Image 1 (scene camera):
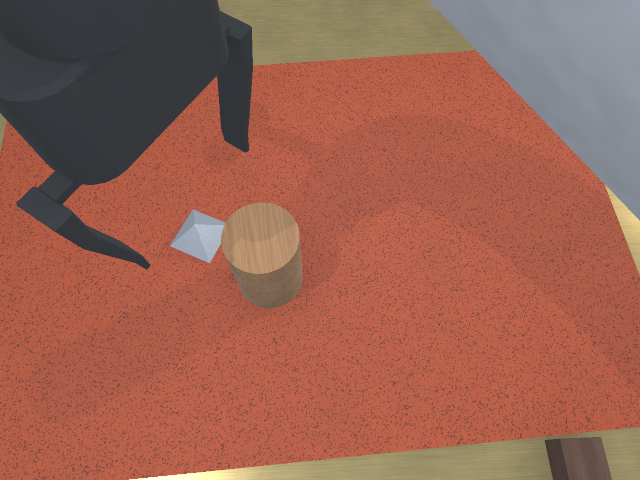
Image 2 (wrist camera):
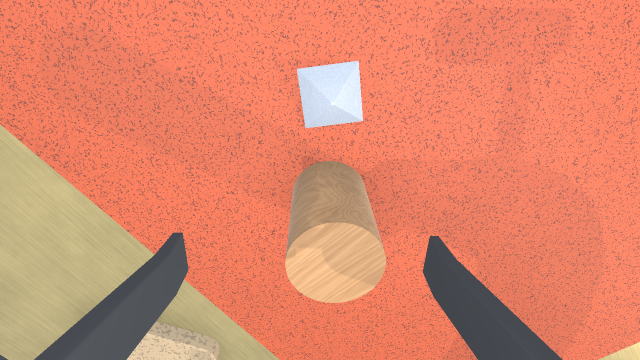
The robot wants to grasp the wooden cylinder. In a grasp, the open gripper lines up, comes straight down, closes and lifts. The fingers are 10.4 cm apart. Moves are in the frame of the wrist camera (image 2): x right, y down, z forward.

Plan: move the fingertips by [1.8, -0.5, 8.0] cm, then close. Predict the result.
It's held firmly, and lifts cleanly.
